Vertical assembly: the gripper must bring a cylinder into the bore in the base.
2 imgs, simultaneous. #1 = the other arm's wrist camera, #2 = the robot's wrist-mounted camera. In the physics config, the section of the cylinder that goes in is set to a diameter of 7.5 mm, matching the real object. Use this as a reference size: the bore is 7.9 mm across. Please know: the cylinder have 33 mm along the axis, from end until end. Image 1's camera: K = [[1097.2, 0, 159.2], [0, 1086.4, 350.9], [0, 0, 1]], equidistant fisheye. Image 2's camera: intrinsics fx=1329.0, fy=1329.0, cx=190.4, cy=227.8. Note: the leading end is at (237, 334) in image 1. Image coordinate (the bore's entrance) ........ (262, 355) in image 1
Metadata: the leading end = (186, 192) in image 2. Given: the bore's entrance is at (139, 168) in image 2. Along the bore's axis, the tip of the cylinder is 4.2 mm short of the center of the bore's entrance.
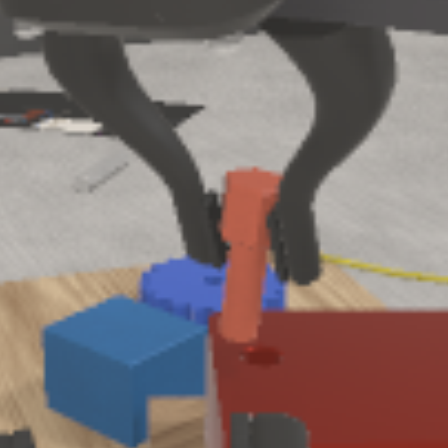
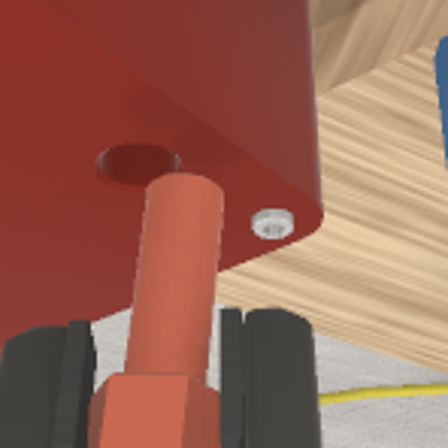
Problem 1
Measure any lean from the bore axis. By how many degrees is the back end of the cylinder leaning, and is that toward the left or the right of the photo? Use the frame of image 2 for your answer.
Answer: 5.5°, toward the left.
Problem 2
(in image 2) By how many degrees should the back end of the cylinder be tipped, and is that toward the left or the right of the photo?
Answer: 5.5°, toward the right.
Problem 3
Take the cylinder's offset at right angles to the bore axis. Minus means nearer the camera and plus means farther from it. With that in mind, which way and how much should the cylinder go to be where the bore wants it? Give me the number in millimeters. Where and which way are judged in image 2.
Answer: +2.3 mm
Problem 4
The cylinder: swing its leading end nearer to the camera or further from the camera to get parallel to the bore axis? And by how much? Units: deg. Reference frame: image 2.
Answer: 0.7 degrees further
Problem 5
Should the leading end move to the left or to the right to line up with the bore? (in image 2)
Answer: left
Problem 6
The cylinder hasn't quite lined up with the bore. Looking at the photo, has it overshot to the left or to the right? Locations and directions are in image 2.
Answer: It has overshot to the right.
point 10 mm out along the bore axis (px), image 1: (265, 310)
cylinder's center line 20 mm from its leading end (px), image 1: (250, 243)
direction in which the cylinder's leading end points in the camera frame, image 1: [-0.09, 0.86, 0.50]
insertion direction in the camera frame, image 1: [0.00, 0.89, 0.45]
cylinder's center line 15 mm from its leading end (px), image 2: (170, 330)
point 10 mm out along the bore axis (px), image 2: (137, 255)
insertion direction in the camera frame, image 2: [0.00, -0.86, 0.52]
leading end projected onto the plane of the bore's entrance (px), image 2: (186, 156)
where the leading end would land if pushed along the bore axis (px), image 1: (237, 352)
